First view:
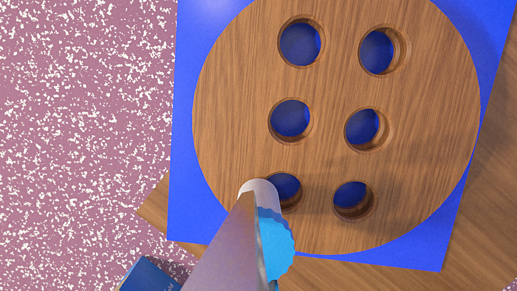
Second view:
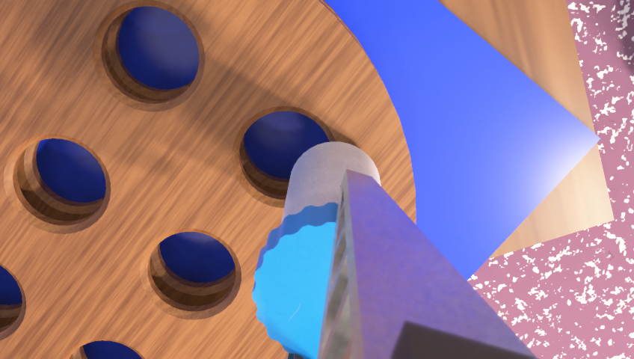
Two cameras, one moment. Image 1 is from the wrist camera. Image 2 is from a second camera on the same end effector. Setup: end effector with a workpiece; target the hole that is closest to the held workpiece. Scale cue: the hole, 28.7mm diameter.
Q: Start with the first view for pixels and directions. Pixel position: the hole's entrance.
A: (282, 193)

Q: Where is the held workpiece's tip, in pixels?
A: (258, 197)

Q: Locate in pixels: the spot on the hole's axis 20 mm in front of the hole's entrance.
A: (283, 205)

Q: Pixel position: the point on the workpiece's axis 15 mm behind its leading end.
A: (258, 205)

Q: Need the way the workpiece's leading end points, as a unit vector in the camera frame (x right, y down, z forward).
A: [0.00, -0.19, 0.98]

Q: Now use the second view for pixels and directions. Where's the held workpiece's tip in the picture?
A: (334, 183)

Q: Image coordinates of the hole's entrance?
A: (285, 158)

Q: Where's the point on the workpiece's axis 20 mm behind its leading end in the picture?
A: (334, 208)

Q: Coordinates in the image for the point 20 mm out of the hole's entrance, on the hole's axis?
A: (283, 179)

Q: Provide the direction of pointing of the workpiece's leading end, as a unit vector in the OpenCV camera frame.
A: [0.03, -0.34, 0.94]

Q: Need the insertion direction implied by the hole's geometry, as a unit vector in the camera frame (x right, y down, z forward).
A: [-0.02, -0.32, 0.95]

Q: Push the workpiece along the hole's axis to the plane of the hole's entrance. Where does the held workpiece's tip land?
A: (334, 180)

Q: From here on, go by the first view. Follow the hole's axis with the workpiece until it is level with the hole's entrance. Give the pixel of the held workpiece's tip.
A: (258, 195)

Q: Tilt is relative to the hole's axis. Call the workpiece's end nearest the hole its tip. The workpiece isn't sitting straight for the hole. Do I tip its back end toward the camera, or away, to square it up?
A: Away

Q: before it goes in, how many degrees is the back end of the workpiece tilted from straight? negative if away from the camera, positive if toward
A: +2°

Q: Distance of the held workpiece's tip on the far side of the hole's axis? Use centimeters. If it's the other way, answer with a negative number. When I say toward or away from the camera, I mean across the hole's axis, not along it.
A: 0.14

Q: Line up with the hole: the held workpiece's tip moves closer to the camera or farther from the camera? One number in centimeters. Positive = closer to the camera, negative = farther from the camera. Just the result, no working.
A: 0.14

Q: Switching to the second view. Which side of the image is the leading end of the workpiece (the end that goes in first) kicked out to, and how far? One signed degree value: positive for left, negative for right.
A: -3°
